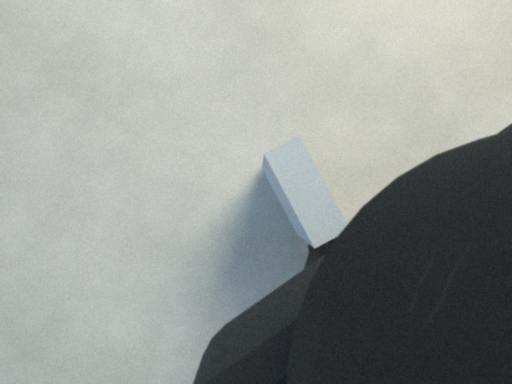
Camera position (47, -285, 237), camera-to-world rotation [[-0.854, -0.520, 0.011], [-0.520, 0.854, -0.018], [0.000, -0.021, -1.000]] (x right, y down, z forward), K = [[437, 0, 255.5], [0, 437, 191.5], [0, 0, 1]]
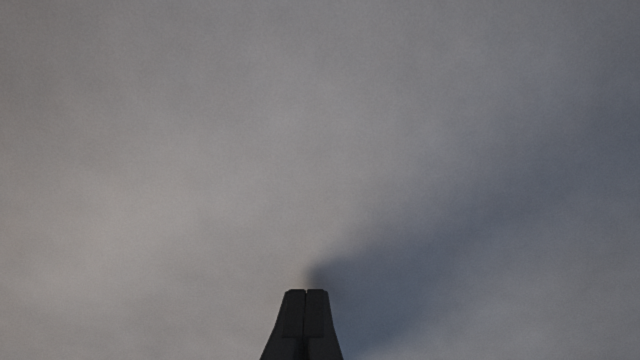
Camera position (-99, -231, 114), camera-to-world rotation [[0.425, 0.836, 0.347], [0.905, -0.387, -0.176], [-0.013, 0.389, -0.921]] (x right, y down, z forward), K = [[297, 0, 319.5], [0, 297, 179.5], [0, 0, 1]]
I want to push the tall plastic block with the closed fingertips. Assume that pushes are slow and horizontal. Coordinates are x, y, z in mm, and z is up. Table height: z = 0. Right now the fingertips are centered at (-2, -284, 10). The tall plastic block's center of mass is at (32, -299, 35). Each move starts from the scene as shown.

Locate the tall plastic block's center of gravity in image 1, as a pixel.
(298, 193)

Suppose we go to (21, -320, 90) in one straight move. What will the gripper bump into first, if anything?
The tall plastic block

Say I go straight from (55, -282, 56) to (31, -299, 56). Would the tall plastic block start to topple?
Yes.

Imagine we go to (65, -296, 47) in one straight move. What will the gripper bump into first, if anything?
The tall plastic block
